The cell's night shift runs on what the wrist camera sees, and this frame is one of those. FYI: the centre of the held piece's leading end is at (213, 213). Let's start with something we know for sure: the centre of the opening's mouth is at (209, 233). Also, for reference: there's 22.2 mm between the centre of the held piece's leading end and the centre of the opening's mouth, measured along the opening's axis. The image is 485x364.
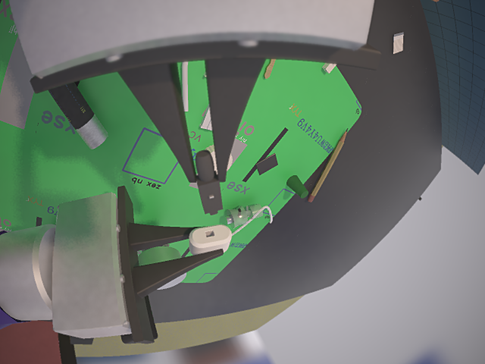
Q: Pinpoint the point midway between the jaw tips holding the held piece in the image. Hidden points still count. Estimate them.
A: (207, 179)

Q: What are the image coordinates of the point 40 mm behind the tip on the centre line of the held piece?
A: (203, 159)

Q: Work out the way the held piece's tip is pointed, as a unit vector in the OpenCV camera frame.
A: [0.00, 0.65, 0.76]

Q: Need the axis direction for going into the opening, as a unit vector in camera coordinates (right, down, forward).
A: [-0.20, 0.67, 0.71]

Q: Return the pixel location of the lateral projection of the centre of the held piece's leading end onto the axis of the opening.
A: (213, 213)

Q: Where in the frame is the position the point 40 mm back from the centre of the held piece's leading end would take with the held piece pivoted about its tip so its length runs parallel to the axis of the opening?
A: (223, 157)

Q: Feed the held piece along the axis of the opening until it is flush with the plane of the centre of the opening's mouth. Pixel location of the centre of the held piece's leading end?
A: (210, 233)

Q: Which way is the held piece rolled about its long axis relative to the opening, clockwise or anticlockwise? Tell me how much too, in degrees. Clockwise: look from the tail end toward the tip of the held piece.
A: Can't tell exactly from this view: somewhere between 9° clockwise and 29° anticlockwise. I'd look again from closer, or from another side.

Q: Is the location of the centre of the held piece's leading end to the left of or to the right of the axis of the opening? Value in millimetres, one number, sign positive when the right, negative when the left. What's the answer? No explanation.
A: +0.2

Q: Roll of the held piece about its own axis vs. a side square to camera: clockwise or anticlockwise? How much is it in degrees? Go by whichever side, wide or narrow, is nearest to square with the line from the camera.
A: Can't tell exactly from this view: probably between 13° clockwise and 25° anticlockwise. A closer look or another angle would help.

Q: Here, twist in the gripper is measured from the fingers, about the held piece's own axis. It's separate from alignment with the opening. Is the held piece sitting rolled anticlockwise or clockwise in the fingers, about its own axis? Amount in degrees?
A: Unclear from this view: probably between 6° anticlockwise and 44° anticlockwise. A closer look or another angle would help.

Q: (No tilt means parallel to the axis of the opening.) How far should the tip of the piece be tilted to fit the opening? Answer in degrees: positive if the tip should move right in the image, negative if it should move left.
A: -11°

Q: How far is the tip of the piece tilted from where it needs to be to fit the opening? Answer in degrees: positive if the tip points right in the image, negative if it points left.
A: +11°

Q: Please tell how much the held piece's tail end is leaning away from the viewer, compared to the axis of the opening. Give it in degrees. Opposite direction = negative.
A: -4
